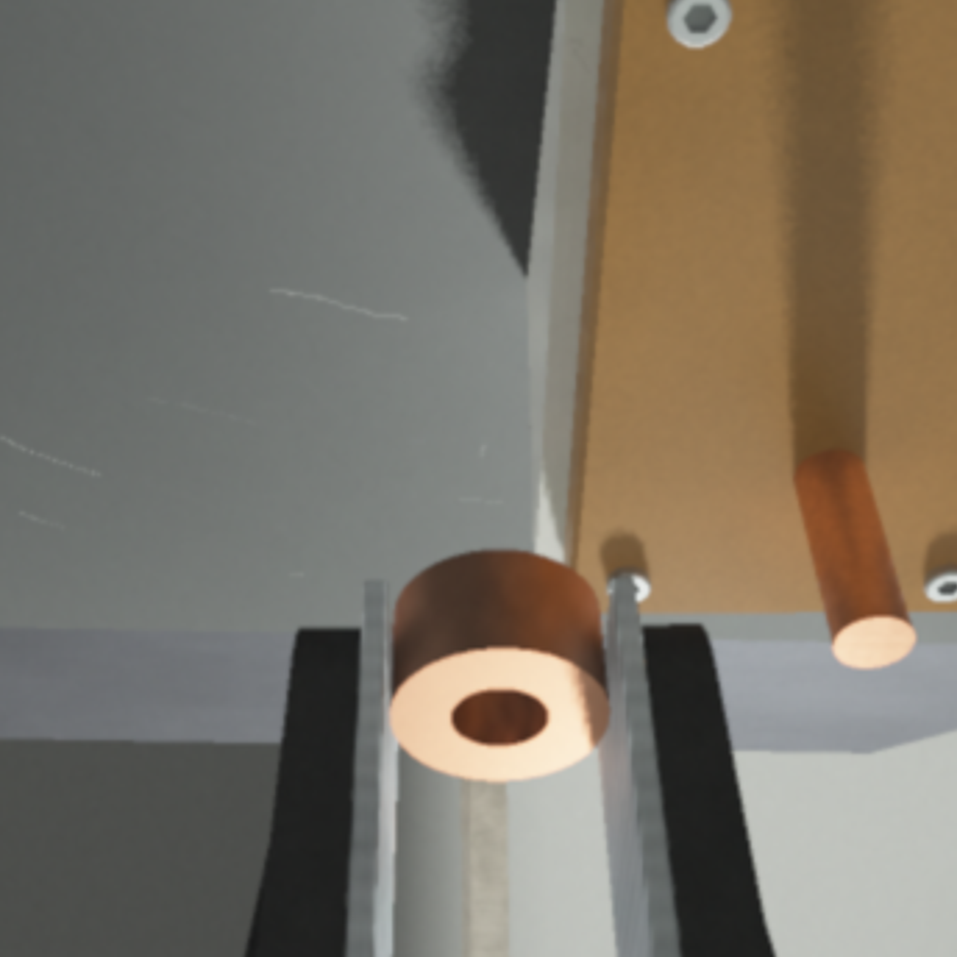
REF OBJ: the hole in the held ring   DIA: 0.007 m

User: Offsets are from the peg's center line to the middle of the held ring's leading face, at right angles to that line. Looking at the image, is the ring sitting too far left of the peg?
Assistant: Yes
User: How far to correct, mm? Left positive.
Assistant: -27.8 mm
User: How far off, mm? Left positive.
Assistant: 27.8 mm
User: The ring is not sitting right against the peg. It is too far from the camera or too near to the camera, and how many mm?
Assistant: Too near to the camera, by 12.6 mm.
